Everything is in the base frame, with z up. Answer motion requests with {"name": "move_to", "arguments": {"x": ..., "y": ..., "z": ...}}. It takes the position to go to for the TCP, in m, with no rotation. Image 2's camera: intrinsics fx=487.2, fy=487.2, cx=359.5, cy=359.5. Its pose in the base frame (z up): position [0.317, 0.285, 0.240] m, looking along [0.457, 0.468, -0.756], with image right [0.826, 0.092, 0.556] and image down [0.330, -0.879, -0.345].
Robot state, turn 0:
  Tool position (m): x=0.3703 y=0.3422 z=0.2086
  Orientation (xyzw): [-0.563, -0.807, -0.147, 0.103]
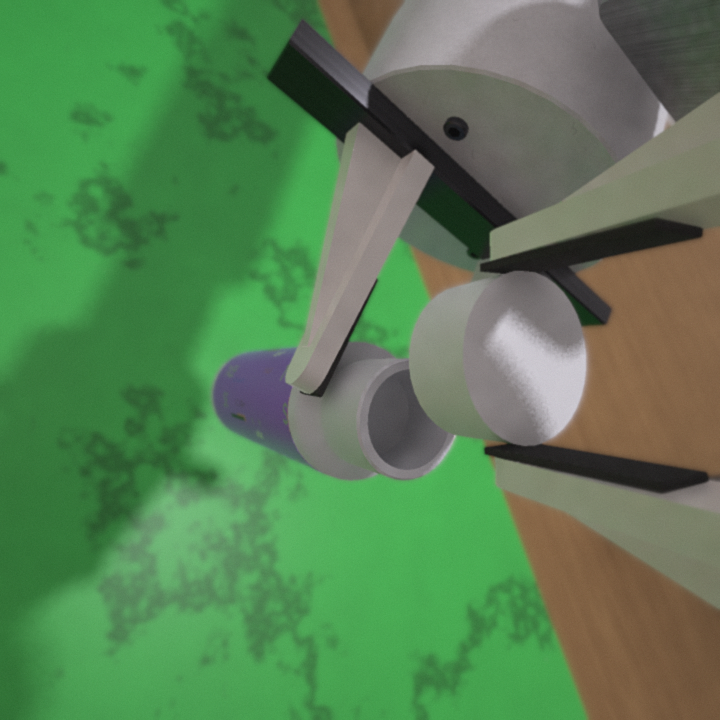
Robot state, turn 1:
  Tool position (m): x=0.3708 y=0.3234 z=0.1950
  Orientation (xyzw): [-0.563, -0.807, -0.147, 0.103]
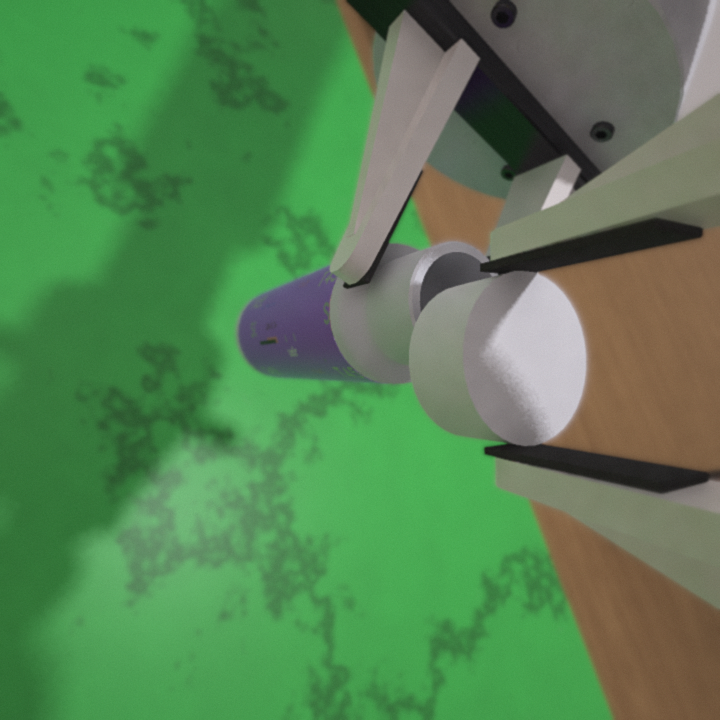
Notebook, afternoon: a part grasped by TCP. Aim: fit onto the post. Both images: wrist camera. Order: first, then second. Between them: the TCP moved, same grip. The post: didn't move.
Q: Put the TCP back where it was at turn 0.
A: {"name": "move_to", "arguments": {"x": 0.3703, "y": 0.3422, "z": 0.2086}}
